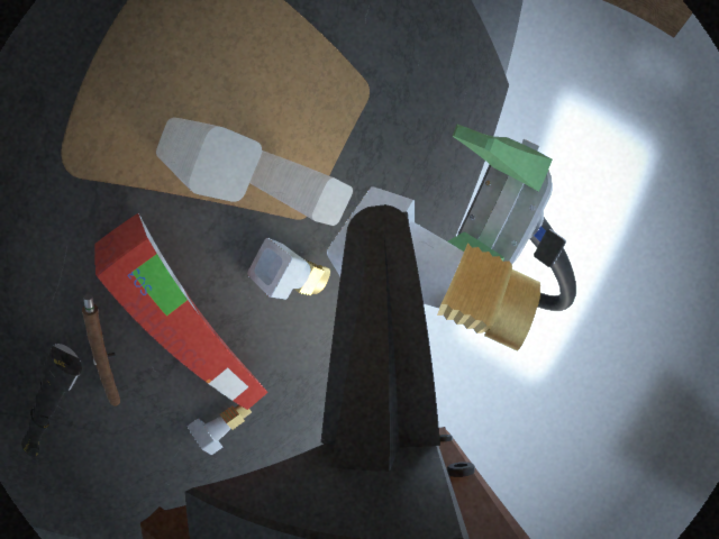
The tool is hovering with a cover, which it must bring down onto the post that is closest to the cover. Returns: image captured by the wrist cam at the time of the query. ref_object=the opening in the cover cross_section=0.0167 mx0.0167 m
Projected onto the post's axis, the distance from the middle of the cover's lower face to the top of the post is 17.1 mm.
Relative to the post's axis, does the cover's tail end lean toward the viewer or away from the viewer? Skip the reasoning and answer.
away

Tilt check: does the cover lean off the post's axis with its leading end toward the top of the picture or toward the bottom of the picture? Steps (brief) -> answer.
Leading end at (358, 239)
50 mm back along its center line: (515, 308)
If it were straight, that would be at (508, 330)
The difference has a component of 22.2 px toward the top of the picture
At about 3.82 px/mm, that's 22.2 / 3.82 = 5.8 mm
Its tail end leans asin(5.8 / 50) = 7° that way, so its leading end points toward the bottom of the picture
So: down

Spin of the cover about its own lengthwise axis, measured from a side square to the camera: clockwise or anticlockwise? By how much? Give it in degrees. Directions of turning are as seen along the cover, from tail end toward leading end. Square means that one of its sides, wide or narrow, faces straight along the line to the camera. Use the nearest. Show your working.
Across its leading end, its midline runs from (337, 272) to (377, 210)
Square to the camera, that would run from (343, 276) to (374, 202)
So it's rolled about 24° clockwise
So: clockwise, 24°

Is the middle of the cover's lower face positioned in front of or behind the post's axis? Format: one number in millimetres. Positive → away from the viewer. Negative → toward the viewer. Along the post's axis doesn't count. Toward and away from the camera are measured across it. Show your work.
Leading end at (358, 239), post at (333, 203)
Gap along the axis ≈ 17.1 mm
Pushed straight on, it lands at (320, 217)
Its miss has a component of 4.6 px toward the viewer
Scale that way ≈ 1.8 px/mm
Offset = 4.6 / 1.8 = 2.6 mm
So: -2.6

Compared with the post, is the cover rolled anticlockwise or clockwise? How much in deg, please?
clockwise, 30°

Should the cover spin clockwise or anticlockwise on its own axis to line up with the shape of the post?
anticlockwise

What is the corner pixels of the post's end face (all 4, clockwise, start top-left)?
(329, 175), (354, 188), (336, 226), (309, 219)

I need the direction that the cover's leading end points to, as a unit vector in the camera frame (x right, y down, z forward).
[-0.85, -0.39, 0.36]

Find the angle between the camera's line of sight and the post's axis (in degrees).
52°

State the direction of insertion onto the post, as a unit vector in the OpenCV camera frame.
[-0.76, -0.49, 0.44]

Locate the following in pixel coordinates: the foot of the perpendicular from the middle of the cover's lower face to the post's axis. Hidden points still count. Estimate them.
(372, 222)

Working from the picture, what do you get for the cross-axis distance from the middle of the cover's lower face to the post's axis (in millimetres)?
7.0 mm

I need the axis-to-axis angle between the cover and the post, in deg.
9°
